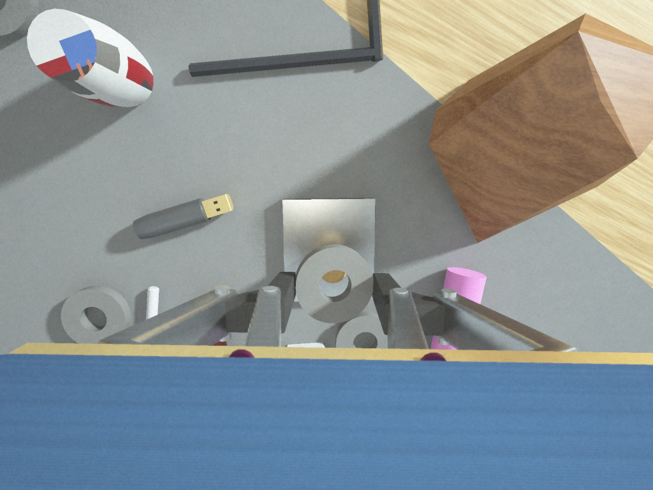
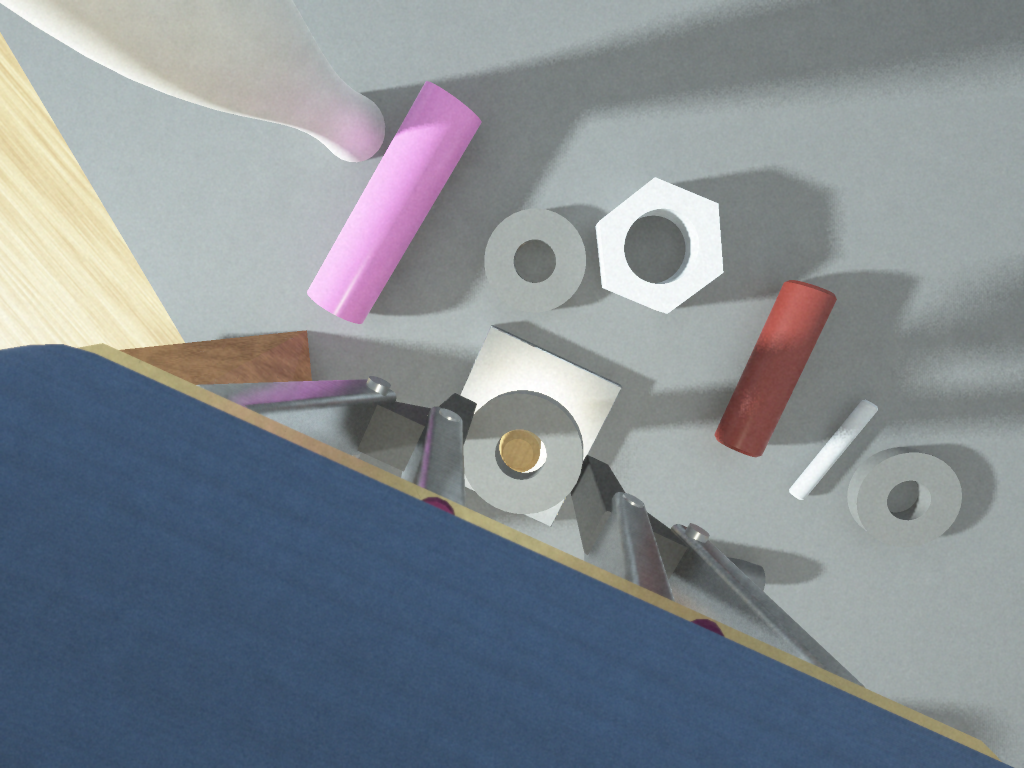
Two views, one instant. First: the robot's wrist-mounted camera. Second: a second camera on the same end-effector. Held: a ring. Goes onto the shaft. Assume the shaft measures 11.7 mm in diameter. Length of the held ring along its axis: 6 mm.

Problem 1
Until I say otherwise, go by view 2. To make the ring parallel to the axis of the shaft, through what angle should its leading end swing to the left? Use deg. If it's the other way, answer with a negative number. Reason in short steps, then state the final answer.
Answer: Leading end at (523, 448)
10 mm back along its center line: (518, 458)
If it were straight, that would be at (521, 460)
The difference has a component of 3.5 px to the left
At about 4.17 px/mm, that's 3.5 / 4.17 = 0.8 mm
Its back end leans asin(0.8 / 10) = 5° that way, so its leading end points to the right
Answer: 5
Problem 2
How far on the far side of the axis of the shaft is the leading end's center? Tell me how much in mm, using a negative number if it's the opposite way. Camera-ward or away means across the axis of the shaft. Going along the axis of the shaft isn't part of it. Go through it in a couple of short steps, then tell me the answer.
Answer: View 2: leading end at (523, 448), shaft at (518, 453)
View 1: leading end at (332, 281), shaft at (333, 270)
Let g be the gap along the axis, d the offset away from view 2's camera, and s the offset to the right in view 2
s ≈ 1.2 mm
In view 2 it looks -1.6 mm out along the axis: 0.3 g + 0.95 d - 0.01 s = -1.6
In view 1 it looks 4.0 mm out along the axis: 0.28 g - 0.96 d - 0.02 s = 4.0
Solving: g = 4.1 mm, d = -3.0 mm
Answer: -3.0
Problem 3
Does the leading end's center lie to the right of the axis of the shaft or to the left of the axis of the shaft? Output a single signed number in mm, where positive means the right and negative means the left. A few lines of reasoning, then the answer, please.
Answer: Leading end at (523, 448), shaft at (518, 453)
Gap along the axis ≈ 4.2 mm
Pushed straight on, it lands at (524, 444)
Its miss has a component of 4.7 px to the right
Scale that way ≈ 3.78 px/mm
Offset = 4.7 / 3.78 = 1.2 mm
Answer: 1.2
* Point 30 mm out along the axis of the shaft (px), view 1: (339, 295)
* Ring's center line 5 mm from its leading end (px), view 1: (334, 285)
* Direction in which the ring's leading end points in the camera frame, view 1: [-0.14, -0.19, 0.97]
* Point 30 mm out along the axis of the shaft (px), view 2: (508, 494)
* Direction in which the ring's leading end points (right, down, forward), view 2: [0.16, -0.14, 0.98]
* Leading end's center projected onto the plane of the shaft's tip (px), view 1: (332, 278)
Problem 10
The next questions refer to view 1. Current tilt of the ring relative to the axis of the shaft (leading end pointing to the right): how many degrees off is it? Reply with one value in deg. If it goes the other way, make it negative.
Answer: -5
